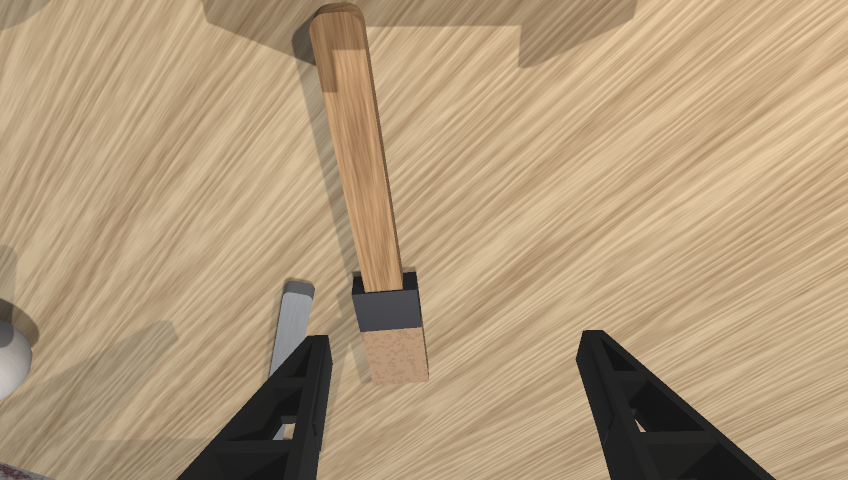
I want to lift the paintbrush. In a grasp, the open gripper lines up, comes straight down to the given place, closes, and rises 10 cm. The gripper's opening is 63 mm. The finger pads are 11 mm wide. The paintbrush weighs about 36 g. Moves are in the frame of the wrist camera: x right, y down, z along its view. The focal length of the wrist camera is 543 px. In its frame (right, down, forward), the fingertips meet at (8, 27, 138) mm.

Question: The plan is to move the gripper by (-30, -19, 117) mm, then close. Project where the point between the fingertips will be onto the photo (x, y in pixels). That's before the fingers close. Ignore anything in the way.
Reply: (376, 256)

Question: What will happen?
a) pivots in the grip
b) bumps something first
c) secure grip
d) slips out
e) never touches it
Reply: c

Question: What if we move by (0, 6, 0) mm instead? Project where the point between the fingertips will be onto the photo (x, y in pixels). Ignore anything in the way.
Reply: (455, 371)

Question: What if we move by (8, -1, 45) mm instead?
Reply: (471, 318)

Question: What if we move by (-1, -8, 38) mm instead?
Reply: (446, 299)
